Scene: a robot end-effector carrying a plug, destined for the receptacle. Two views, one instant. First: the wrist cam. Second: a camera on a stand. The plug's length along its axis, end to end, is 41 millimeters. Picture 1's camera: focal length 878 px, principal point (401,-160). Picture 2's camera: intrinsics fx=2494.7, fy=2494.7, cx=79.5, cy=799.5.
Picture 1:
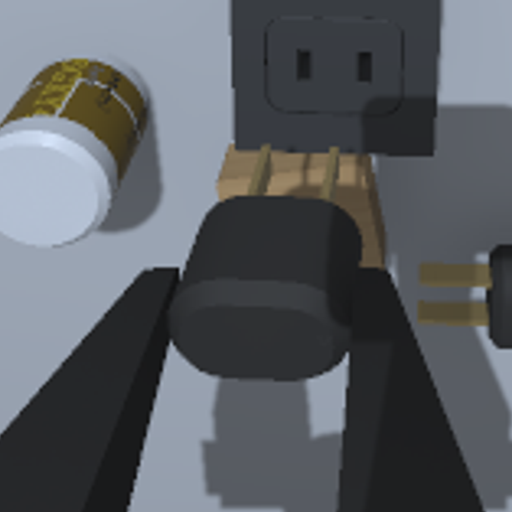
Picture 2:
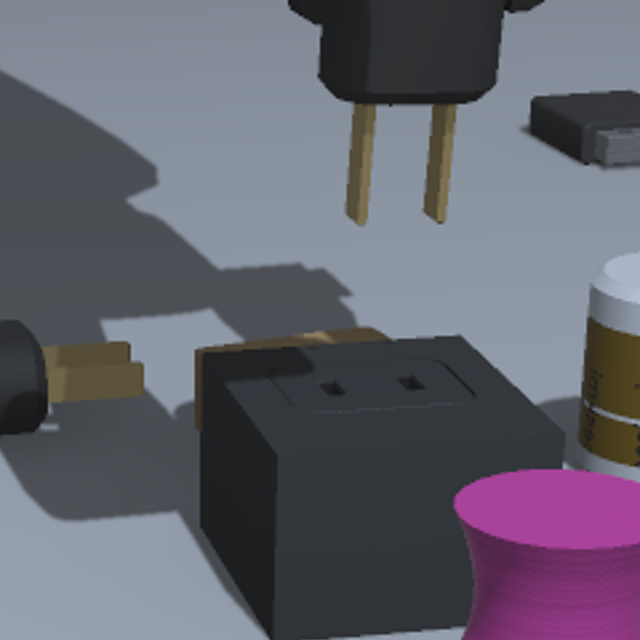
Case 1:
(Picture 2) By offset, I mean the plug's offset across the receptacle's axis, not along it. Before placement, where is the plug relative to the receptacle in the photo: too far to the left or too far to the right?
It's too far to the right.
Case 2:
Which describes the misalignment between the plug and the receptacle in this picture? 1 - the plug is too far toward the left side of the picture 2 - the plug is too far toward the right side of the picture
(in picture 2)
2
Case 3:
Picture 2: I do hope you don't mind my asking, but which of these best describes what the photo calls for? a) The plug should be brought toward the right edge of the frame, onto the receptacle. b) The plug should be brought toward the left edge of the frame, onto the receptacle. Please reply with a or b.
b
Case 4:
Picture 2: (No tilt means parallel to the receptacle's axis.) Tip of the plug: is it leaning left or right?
Left.
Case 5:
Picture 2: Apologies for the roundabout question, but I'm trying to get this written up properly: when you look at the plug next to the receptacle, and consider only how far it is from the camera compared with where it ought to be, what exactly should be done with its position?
Move it closer to the camera
